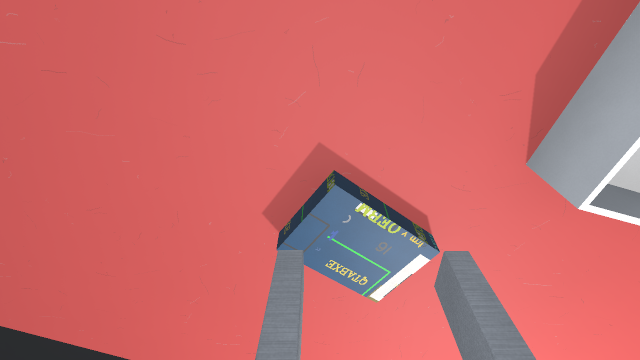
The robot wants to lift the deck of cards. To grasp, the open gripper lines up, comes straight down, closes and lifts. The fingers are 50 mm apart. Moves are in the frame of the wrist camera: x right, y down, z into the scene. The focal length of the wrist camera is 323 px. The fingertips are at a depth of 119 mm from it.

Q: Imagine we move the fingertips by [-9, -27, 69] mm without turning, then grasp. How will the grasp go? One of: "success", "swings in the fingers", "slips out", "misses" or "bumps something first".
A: slips out

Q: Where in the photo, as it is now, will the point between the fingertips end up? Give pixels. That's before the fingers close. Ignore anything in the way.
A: [336, 190]

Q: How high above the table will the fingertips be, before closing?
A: 11 mm
